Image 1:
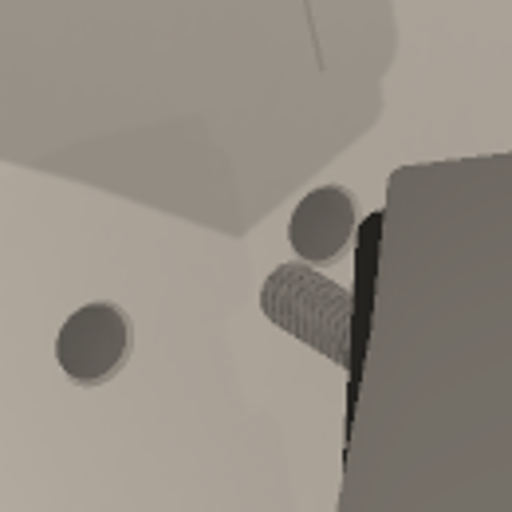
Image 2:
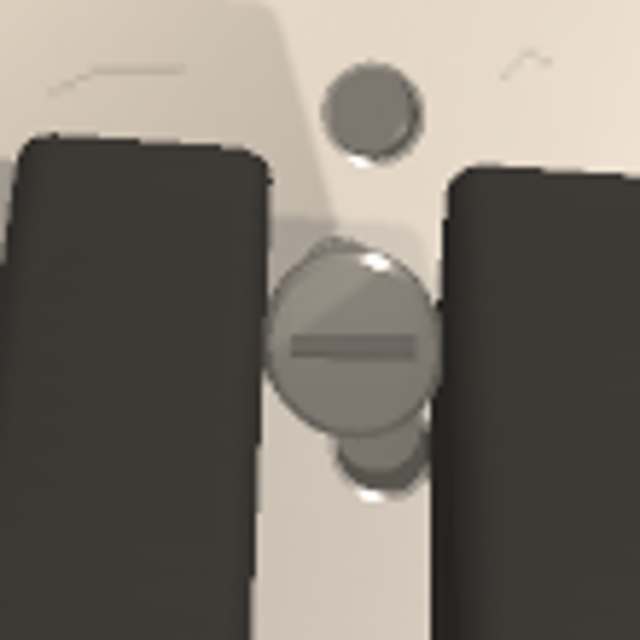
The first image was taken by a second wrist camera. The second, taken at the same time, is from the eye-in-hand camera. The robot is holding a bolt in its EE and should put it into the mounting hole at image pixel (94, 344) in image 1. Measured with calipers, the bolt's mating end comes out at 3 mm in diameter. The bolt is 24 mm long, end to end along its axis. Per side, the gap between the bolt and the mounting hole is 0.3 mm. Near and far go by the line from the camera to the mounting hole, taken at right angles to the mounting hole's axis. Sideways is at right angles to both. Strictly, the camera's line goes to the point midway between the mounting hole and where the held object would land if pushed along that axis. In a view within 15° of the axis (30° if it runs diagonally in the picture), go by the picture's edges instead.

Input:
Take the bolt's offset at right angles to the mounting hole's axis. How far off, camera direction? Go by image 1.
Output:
3 mm too far from the camera.

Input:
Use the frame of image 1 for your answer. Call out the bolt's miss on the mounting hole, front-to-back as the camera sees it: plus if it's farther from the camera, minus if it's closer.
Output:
+3 mm

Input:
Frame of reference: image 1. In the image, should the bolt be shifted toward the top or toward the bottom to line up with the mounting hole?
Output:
Toward the bottom

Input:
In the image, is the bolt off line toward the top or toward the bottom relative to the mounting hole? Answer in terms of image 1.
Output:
Toward the top

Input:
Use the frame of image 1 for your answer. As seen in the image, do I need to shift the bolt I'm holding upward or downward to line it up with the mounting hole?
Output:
downward
